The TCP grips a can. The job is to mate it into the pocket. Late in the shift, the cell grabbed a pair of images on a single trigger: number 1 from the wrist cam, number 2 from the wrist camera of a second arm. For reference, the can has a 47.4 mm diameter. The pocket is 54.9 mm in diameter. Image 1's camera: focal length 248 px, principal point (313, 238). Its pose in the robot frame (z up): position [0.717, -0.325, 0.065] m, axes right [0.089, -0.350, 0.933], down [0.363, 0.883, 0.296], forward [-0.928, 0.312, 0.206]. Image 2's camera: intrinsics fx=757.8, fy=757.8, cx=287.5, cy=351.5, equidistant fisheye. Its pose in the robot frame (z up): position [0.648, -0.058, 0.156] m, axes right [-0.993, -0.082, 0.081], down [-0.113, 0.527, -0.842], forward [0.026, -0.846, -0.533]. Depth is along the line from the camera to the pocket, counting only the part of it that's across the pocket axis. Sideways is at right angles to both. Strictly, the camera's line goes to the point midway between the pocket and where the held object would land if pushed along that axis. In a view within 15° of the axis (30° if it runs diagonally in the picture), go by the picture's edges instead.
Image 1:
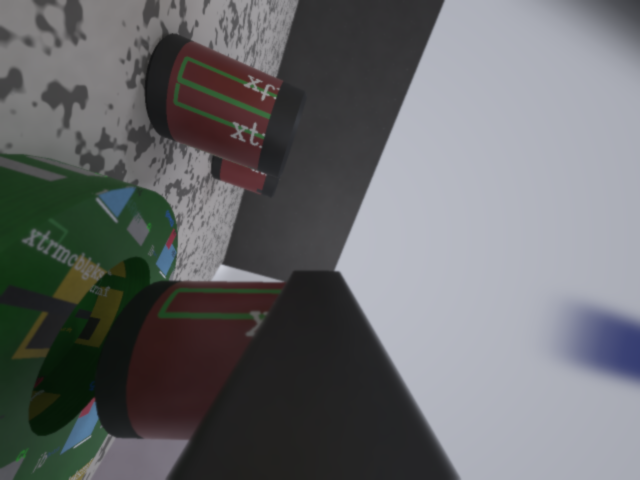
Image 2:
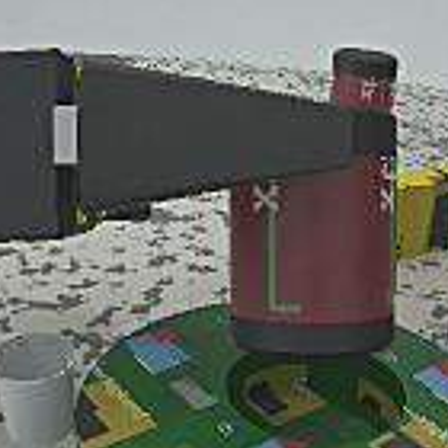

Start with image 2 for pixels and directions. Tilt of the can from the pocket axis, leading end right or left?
Right
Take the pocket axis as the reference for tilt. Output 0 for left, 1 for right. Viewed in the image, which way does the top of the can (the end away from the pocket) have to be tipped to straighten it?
1
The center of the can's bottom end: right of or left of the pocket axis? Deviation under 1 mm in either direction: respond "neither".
Left
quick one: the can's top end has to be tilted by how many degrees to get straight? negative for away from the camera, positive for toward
+20°
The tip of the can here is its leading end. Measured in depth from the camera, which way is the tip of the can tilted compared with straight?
Toward the camera
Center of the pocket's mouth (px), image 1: (106, 333)
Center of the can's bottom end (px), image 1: (150, 350)
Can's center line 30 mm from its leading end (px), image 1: (237, 351)
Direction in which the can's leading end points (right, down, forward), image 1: [-1.00, -0.01, 0.01]
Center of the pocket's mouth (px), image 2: (316, 387)
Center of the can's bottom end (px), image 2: (312, 343)
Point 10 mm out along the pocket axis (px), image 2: (319, 359)
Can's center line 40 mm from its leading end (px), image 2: (313, 204)
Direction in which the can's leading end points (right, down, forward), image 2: [0.00, 0.98, 0.20]
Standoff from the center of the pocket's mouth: 15.4 mm
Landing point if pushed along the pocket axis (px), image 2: (307, 386)
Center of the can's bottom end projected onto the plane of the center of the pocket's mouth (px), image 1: (101, 340)
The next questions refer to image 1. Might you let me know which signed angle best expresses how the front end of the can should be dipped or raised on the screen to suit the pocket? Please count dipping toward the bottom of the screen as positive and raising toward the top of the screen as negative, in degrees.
-9°
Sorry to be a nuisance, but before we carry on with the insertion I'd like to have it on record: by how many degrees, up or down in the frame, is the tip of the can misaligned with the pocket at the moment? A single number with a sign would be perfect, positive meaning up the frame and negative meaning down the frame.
-9°
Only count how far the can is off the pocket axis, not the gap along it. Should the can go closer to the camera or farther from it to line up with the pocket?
Farther
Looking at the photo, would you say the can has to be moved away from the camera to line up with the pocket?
Yes
